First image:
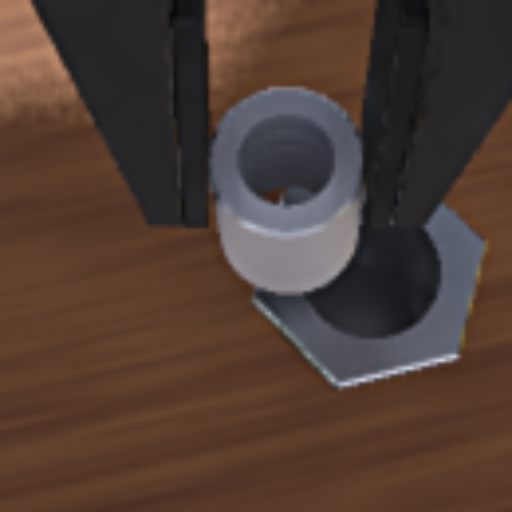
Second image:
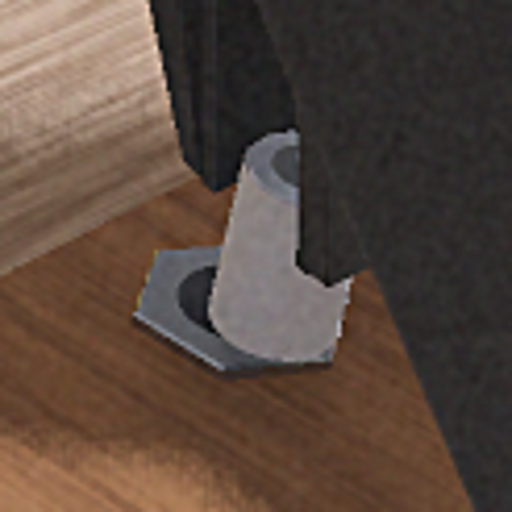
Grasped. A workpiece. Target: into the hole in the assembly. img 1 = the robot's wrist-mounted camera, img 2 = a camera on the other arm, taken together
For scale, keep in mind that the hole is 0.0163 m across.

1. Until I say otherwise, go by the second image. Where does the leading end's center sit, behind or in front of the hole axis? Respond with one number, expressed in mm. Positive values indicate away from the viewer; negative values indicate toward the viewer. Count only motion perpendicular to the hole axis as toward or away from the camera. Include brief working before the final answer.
The second image: leading end at (272, 319), hole at (242, 302)
The first image: leading end at (289, 226), hole at (371, 270)
Let g be the gap along the axis, d the offset away from the second image's camera, and s the offset to the right in the second image
s ≈ 3.9 mm
In the second image it looks -1.3 mm out along the axis: 0.82 g + 0.57 d = -1.3
In the first image it looks -10.2 mm across the axis (right is positive): 0.91 d - 0.41 s = -10.2
Solving: g = 5.0 mm, d = -9.5 mm
Answer: -9.5
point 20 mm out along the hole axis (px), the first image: (389, 214)
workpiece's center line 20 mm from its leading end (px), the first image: (286, 166)
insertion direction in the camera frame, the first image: [0.00, 0.36, 0.93]
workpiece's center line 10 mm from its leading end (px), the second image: (290, 253)
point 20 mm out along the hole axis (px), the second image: (269, 166)
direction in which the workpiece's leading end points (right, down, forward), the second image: [-0.26, 0.76, 0.60]
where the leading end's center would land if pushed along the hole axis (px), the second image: (266, 353)
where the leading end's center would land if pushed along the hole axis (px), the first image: (287, 240)
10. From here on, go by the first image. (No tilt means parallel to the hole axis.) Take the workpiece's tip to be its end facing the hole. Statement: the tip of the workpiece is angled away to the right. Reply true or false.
true
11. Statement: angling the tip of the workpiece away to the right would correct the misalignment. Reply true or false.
false
